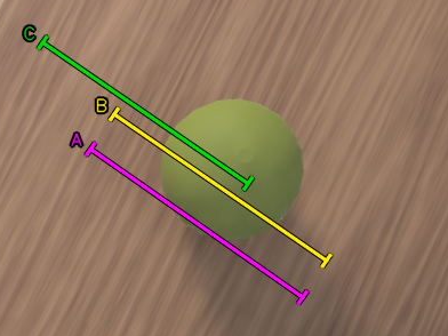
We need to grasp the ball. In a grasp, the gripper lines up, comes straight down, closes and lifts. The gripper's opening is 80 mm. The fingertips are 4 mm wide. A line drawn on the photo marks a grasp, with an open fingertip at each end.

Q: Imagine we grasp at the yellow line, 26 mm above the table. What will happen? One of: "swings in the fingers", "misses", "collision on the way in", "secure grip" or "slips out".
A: secure grip
